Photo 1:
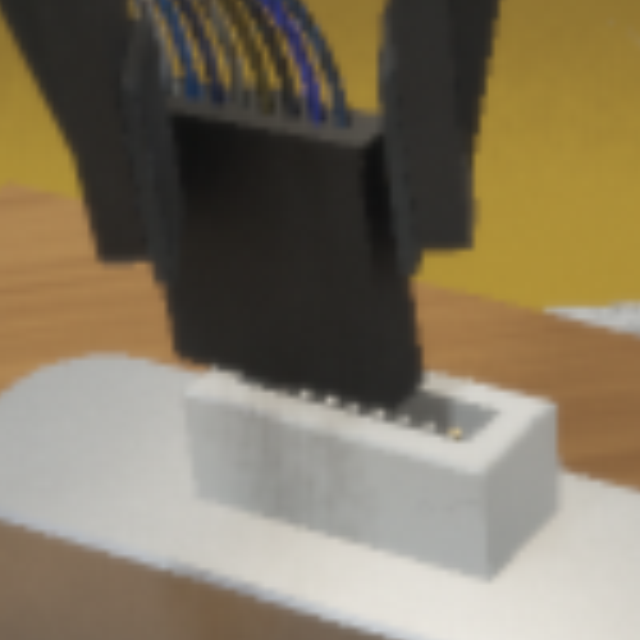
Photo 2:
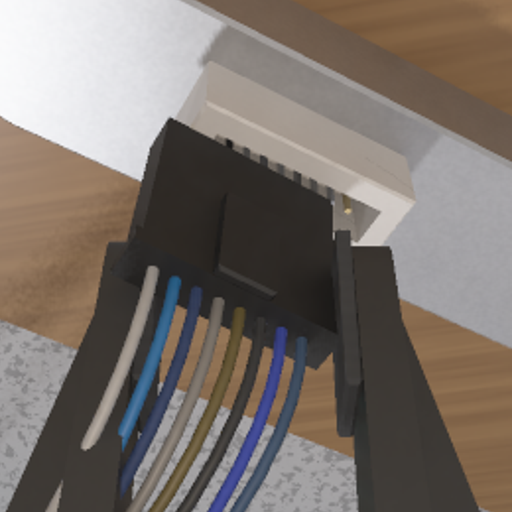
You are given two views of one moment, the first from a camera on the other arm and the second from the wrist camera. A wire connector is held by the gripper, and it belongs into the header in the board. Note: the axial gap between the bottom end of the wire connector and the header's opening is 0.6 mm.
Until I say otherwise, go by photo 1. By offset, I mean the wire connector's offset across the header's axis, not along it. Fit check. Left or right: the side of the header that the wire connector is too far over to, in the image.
Left
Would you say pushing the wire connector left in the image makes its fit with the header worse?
Yes
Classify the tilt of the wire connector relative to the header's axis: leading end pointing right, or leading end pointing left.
right
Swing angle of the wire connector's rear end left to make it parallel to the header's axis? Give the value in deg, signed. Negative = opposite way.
-3
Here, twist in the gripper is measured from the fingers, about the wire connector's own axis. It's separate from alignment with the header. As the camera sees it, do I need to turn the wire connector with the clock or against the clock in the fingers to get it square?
against
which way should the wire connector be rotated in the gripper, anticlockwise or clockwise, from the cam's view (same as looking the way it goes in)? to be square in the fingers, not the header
anticlockwise
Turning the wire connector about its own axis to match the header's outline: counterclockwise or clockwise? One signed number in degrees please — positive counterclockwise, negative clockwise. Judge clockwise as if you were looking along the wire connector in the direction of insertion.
1
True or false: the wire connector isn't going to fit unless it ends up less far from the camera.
True
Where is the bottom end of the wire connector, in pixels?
x=299, y=373
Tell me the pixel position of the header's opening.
x=366, y=395
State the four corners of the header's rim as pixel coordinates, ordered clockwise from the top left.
x=233, y=380, x=270, y=350, x=502, y=410, x=467, y=443
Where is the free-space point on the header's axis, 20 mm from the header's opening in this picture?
x=345, y=186
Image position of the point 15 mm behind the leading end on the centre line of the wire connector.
x=274, y=219
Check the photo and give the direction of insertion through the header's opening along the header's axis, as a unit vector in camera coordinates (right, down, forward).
[0.07, 0.82, 0.57]
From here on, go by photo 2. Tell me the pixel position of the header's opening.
x=289, y=190
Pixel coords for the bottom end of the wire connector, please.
x=242, y=173
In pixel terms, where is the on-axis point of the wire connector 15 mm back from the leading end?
x=235, y=246
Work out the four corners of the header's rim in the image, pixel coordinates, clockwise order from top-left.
x=217, y=133, x=381, y=211, x=357, y=243, x=195, y=168
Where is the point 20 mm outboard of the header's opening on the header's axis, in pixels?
x=295, y=292
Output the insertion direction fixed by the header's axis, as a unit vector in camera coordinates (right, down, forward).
[0.01, -0.56, 0.83]
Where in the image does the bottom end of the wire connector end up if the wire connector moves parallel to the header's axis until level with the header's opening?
x=242, y=170
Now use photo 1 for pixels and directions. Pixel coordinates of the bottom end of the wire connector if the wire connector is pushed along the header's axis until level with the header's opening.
x=300, y=379
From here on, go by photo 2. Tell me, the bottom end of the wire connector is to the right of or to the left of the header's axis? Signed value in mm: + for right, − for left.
-6
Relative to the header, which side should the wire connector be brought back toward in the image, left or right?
Right
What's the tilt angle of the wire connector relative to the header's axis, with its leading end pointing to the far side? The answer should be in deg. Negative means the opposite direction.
0
